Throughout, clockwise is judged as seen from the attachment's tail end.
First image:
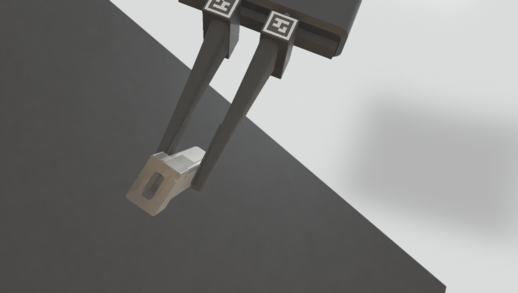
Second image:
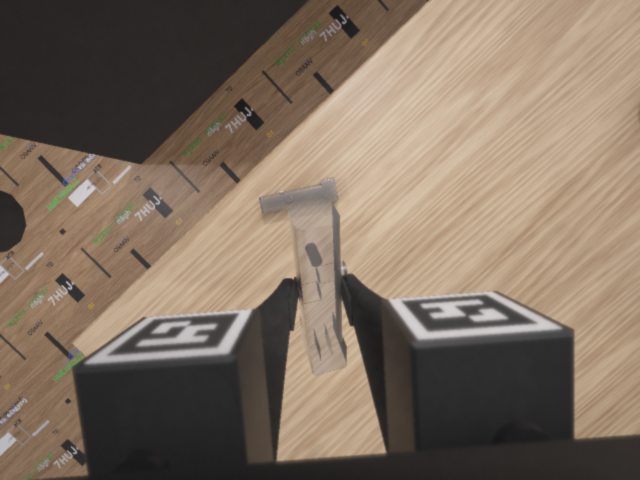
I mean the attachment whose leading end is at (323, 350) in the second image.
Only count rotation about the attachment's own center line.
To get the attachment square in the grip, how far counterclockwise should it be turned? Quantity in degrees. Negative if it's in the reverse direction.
-13
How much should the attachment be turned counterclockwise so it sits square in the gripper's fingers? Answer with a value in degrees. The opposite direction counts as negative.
-13
